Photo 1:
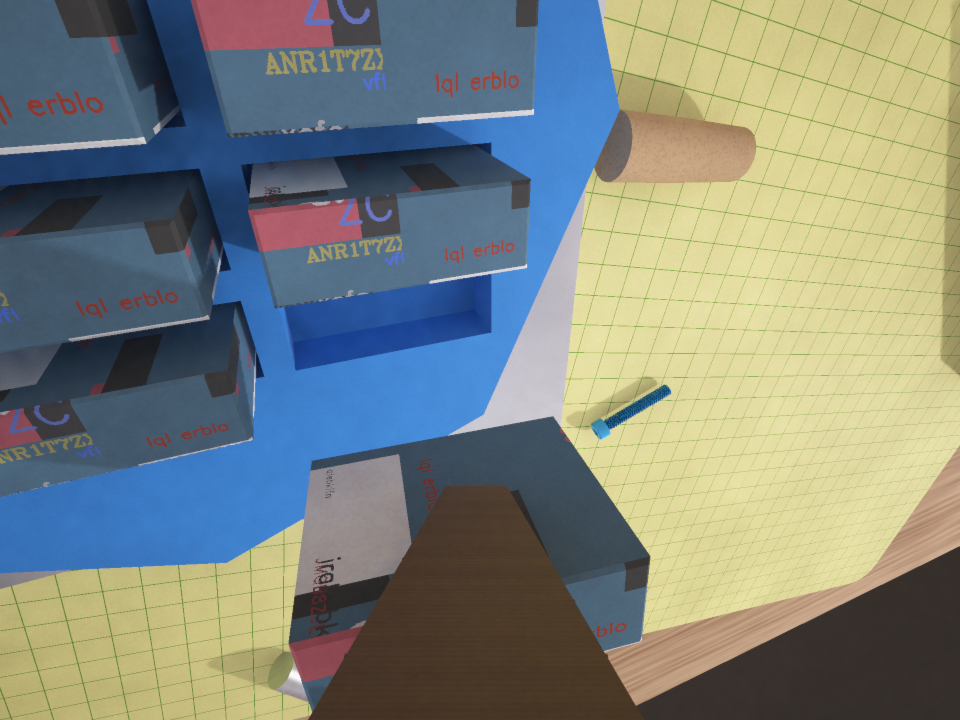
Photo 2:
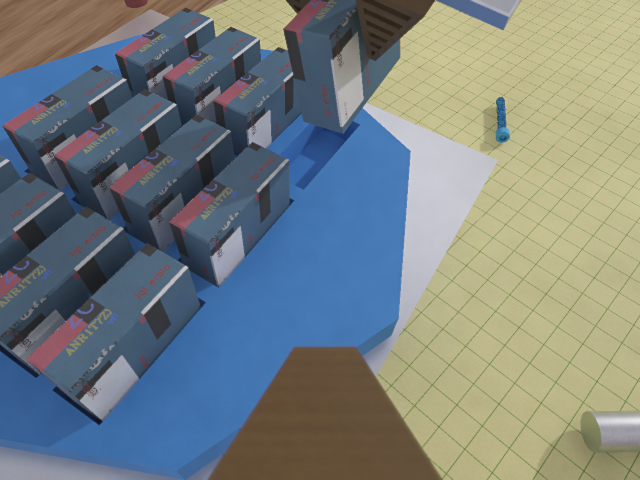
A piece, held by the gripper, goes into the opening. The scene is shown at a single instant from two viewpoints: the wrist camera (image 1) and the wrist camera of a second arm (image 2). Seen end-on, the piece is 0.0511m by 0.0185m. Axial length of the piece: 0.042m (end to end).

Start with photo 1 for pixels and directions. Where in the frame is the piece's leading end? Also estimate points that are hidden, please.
(441, 470)
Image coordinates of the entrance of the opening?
(394, 315)
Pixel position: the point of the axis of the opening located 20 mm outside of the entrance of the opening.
(411, 355)
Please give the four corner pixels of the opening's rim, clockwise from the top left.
(275, 295), (491, 261), (491, 332), (295, 370)
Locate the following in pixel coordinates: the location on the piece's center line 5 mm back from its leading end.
(444, 485)
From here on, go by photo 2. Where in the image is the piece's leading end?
(354, 89)
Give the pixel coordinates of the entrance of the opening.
(314, 146)
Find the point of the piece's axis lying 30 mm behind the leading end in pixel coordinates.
(347, 22)
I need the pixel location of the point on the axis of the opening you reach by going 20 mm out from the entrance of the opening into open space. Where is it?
(316, 114)
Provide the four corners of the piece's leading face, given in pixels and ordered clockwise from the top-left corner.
(363, 51), (398, 59), (342, 133), (306, 122)
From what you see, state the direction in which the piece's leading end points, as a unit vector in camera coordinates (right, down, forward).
[0.13, 0.56, 0.82]
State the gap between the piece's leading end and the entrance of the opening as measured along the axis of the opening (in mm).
41.2 mm
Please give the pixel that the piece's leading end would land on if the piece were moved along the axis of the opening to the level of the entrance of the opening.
(344, 159)
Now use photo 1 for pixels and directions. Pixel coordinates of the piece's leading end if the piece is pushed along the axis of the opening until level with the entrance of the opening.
(401, 368)
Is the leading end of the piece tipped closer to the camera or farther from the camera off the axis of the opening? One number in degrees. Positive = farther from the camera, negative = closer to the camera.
10
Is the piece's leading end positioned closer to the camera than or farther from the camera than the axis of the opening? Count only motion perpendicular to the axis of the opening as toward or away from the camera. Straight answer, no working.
farther
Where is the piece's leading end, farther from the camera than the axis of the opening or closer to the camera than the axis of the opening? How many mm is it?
farther, 16.7 mm
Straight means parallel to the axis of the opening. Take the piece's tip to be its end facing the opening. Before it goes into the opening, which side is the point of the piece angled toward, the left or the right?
It's angled toward the right.
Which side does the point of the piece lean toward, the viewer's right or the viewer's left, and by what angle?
The viewer's right, 4°
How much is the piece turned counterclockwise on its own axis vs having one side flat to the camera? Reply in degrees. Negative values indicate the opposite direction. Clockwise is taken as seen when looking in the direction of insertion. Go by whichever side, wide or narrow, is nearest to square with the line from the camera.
-6
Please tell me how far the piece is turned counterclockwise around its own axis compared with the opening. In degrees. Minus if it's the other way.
1
